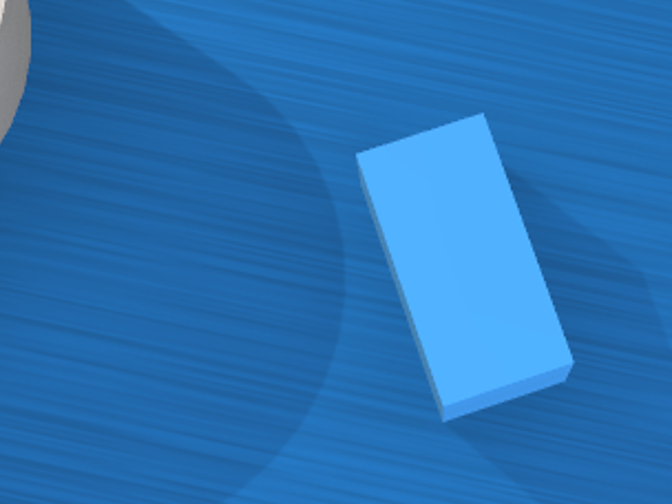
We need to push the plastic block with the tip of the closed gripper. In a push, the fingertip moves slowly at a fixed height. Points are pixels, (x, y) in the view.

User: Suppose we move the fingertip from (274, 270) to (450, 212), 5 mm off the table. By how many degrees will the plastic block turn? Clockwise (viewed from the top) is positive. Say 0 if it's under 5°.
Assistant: 40
